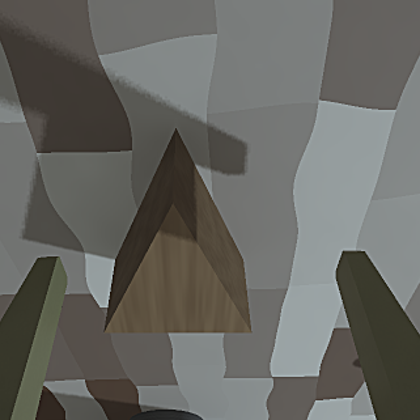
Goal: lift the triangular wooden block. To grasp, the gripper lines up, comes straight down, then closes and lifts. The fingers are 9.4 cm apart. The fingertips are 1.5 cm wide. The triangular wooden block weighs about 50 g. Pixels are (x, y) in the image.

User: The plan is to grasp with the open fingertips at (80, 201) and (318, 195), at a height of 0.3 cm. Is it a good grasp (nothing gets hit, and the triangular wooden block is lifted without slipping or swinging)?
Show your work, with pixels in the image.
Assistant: Way in: clear.
The fingers overlap it by 3.4 cm from their tips.
Width at the pads: 3.0 cm
Once gripped, the pads press on it about 20° from head-on.
Weight: about 50 g
Center of mass: (177, 258), 1.8 cm horizontally from the middle of where it's gripped
The pads can hold that.
Answer: Yes.
